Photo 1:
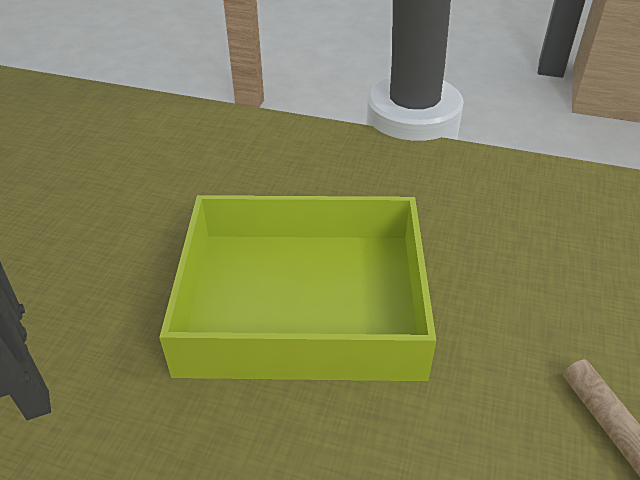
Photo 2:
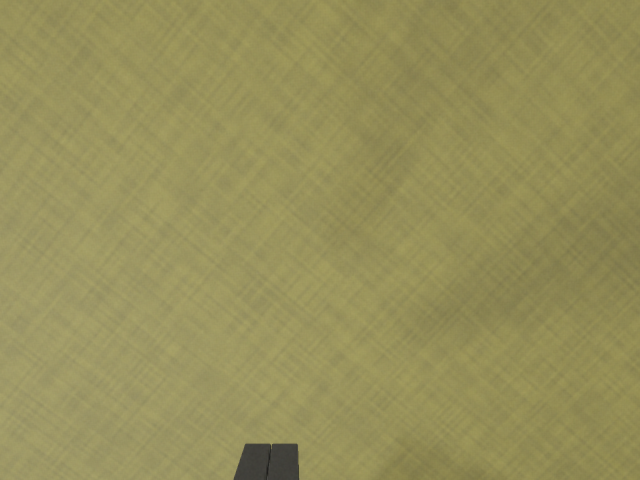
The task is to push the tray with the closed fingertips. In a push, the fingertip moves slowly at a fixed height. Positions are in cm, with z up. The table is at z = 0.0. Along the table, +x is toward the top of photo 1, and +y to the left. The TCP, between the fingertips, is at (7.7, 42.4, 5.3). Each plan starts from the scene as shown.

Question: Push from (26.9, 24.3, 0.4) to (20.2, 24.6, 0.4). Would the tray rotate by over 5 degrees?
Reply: Yes.

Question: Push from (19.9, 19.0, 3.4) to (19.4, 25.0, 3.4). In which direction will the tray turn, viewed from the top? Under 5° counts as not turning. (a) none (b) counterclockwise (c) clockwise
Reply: a

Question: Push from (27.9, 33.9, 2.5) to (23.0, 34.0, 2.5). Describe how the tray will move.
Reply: It slides, and turns counterclockwise by about 15° (seen from above).

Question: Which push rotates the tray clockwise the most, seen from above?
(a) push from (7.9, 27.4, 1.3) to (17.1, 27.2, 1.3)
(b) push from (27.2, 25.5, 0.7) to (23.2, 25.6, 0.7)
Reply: (b)

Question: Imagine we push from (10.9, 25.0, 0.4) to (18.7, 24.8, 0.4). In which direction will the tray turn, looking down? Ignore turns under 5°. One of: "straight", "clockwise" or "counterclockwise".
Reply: counterclockwise

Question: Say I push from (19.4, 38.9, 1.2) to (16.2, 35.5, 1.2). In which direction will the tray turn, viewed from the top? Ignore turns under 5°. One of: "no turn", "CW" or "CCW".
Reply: CCW
